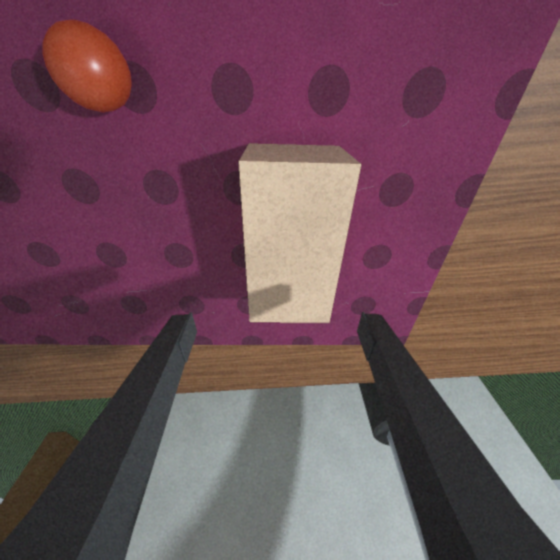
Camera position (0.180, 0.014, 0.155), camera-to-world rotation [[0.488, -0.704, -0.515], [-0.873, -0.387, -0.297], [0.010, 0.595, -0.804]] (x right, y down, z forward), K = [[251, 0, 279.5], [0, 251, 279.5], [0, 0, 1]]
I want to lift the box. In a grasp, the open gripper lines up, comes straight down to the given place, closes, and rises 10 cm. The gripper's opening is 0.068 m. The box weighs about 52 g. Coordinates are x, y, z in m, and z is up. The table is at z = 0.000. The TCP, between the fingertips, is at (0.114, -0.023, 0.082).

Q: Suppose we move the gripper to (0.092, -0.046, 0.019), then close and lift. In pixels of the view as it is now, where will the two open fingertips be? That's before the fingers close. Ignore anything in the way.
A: (242, 286) and (340, 286)

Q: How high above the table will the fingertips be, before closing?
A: 0.019 m

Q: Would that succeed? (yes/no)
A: yes

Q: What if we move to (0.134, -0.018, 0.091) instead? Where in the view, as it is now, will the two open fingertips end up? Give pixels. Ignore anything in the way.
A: (193, 300) and (393, 299)

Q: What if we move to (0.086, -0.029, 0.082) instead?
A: (189, 362) and (332, 361)

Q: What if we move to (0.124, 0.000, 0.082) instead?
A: (143, 284) and (329, 284)
